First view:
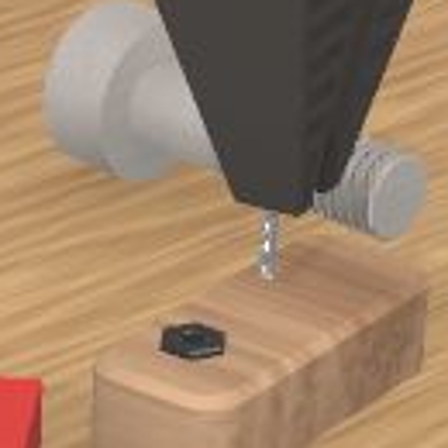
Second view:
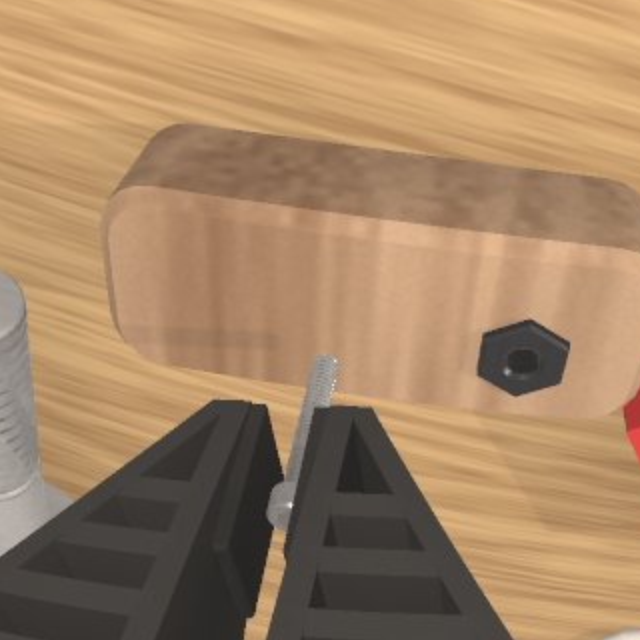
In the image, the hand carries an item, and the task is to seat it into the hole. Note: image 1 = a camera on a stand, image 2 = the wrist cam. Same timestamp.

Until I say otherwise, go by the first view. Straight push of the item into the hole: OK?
No. Shift the item 10.8 mm left and 19.2 mm to the near side. Then push it straight in.
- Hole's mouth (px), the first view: x=193, y=336
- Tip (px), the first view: x=266, y=274
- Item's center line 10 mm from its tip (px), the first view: x=270, y=217
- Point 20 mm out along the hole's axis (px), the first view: x=199, y=219
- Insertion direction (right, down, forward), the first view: [-0.05, 0.89, 0.46]
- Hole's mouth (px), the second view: x=522, y=364
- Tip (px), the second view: x=326, y=363
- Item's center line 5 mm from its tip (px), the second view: x=319, y=393
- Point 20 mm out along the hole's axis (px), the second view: x=526, y=500
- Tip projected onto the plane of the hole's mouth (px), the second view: x=329, y=350
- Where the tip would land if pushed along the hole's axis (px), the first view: x=265, y=287
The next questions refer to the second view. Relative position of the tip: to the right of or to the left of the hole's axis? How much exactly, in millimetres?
22.0 mm left
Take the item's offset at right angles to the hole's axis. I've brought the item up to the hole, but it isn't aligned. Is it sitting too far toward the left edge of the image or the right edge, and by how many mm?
The left edge, 22.0 mm
